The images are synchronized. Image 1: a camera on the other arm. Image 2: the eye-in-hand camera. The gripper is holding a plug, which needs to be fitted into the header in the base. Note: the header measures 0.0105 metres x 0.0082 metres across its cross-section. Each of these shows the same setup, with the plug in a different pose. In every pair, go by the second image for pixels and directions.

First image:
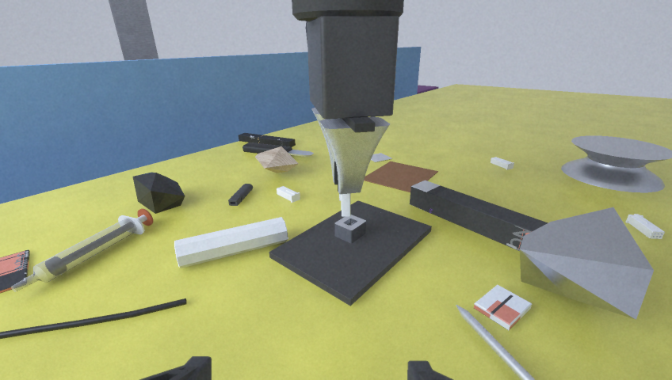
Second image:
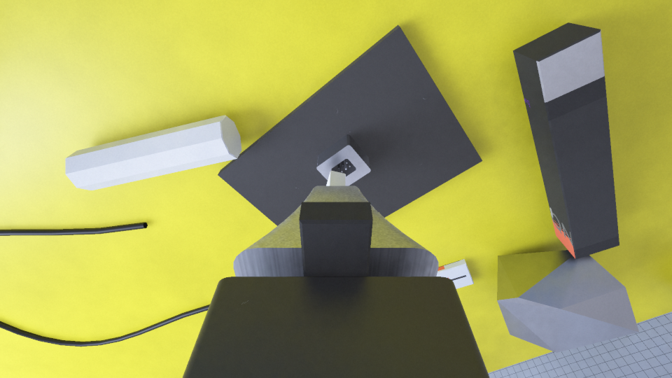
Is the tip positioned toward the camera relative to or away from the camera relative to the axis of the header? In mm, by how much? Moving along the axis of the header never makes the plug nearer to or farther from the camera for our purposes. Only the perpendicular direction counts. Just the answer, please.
Away, 1 mm
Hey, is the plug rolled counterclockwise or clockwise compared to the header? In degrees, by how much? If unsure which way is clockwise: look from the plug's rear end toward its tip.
Counterclockwise, 37°
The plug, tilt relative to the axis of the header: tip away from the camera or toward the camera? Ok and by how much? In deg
0°
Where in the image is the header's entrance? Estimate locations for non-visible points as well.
x=343, y=169
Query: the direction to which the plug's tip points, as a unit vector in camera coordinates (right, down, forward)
[0.03, -0.56, 0.83]
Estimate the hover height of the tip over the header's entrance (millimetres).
9 mm

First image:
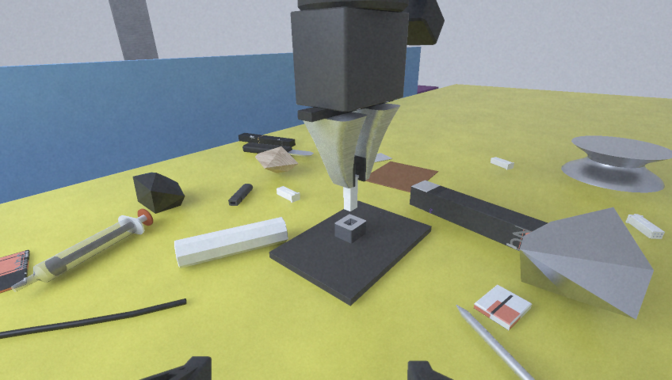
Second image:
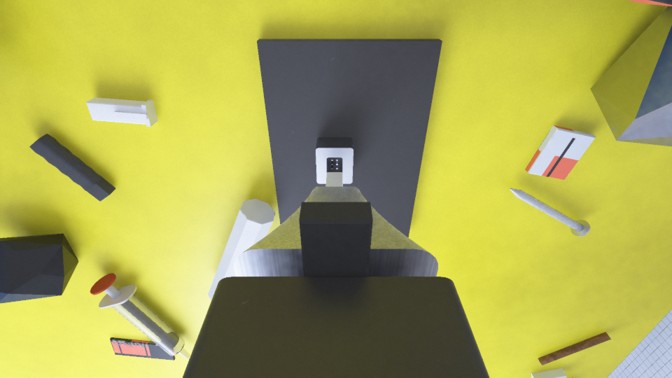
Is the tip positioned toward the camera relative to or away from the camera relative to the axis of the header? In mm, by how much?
0 mm
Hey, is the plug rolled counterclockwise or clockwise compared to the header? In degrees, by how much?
0°
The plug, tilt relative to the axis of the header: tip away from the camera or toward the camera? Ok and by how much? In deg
0°
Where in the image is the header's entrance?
x=334, y=166
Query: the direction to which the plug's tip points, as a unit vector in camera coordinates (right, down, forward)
[0.00, -0.56, 0.83]
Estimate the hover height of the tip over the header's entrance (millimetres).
13 mm

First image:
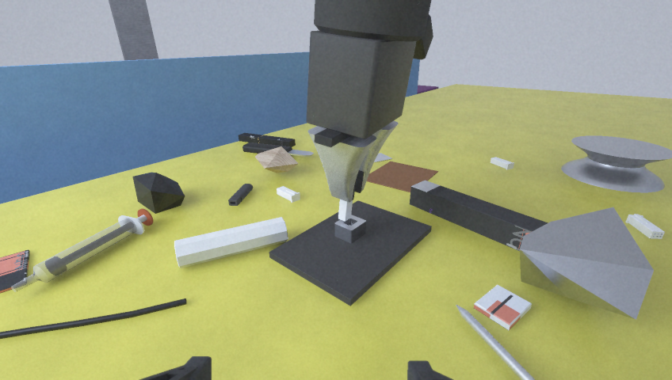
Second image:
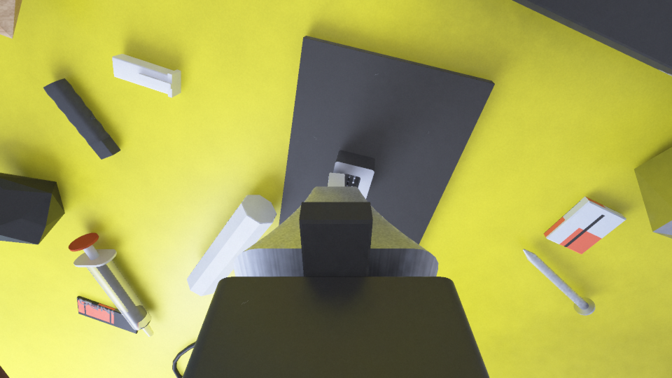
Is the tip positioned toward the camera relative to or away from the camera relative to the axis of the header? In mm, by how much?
Toward, 1 mm
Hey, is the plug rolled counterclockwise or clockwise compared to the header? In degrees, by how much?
Counterclockwise, 7°
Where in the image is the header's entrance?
x=350, y=184
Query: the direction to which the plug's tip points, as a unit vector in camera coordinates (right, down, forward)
[0.04, -0.54, 0.84]
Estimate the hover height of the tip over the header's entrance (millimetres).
1 mm

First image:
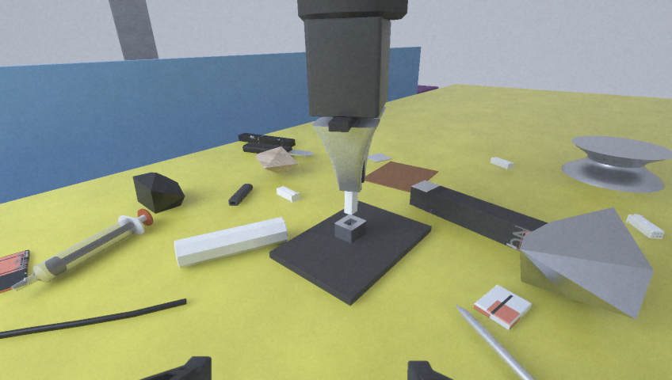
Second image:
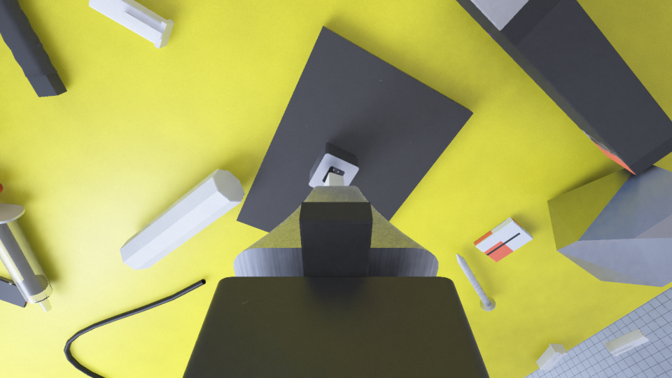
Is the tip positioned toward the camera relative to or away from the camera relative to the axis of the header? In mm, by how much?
Toward, 2 mm
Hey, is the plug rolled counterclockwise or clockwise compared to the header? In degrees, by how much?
Counterclockwise, 7°
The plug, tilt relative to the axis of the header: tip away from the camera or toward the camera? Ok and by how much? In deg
Away, 2°
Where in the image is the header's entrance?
x=333, y=176
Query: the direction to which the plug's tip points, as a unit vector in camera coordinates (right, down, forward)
[-0.03, -0.52, 0.85]
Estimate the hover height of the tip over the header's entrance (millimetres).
9 mm

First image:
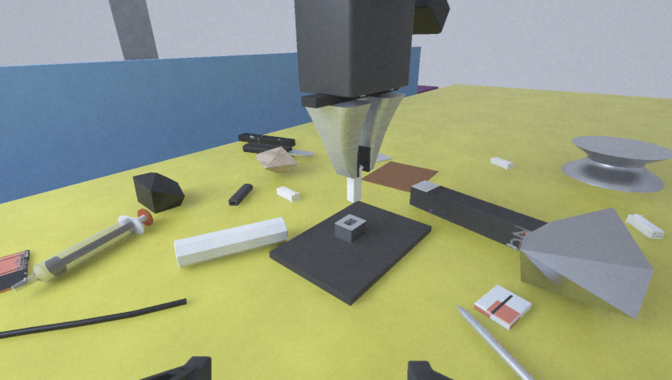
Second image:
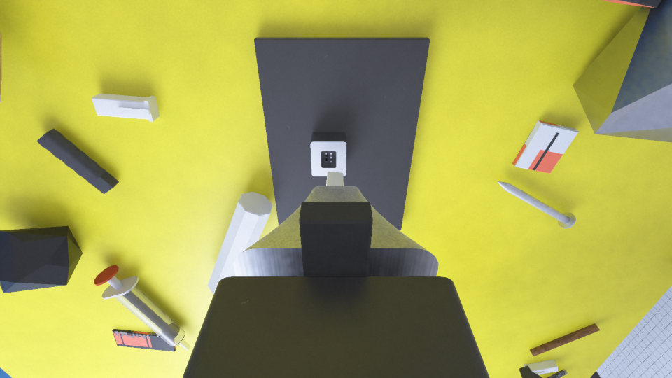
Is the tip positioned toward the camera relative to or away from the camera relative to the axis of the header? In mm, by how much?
Toward, 1 mm
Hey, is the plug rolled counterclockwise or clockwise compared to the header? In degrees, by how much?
Clockwise, 5°
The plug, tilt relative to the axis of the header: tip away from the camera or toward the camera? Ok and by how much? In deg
0°
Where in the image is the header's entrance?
x=328, y=159
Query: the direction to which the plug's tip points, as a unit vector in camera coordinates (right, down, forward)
[0.00, -0.56, 0.83]
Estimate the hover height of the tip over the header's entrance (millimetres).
22 mm

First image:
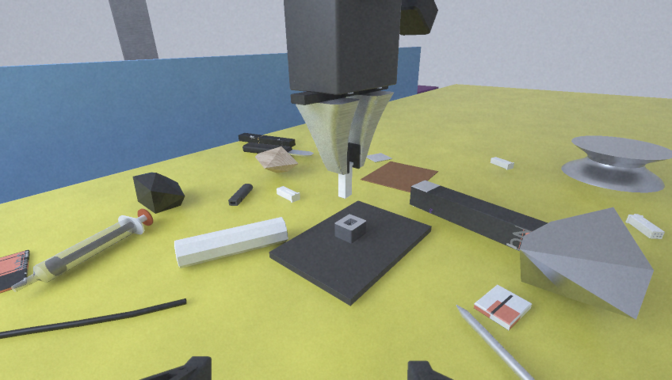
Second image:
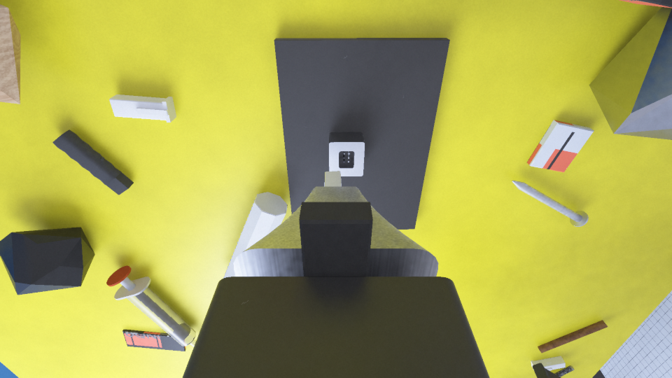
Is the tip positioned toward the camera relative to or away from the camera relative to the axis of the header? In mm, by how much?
Toward, 2 mm
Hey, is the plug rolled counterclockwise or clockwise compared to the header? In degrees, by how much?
Counterclockwise, 3°
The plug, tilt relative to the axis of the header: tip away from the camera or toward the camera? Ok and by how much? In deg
Toward, 1°
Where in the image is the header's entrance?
x=346, y=159
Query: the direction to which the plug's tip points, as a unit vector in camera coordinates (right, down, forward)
[-0.03, -0.58, 0.82]
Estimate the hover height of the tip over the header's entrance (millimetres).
22 mm
